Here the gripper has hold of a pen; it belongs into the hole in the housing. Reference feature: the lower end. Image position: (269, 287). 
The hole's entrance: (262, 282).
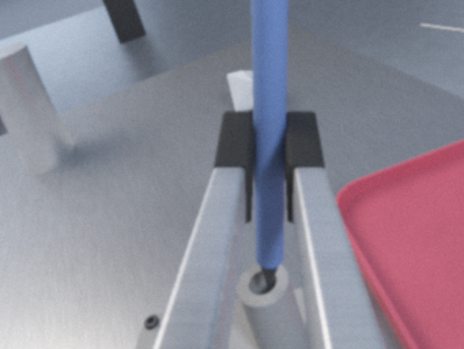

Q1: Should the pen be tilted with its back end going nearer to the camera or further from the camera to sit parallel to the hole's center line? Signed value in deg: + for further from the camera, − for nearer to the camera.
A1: 6
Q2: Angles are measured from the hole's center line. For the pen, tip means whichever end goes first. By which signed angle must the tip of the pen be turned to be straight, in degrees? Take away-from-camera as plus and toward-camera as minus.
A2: -6°
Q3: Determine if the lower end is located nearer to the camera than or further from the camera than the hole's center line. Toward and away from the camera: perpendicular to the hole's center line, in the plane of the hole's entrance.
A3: Nearer
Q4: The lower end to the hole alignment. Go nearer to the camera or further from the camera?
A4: Further
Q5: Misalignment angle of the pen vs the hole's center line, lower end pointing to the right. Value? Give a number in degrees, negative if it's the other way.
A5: -13
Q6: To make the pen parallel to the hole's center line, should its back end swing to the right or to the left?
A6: Left
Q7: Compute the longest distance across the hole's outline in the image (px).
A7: 30 px
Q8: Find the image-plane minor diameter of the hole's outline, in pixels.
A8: 23 px
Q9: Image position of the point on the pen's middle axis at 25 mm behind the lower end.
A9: (269, 238)
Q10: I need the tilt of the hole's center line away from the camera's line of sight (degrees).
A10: 44°
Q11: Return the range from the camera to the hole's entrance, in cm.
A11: 20.2 cm
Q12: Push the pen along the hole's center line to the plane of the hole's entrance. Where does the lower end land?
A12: (270, 291)
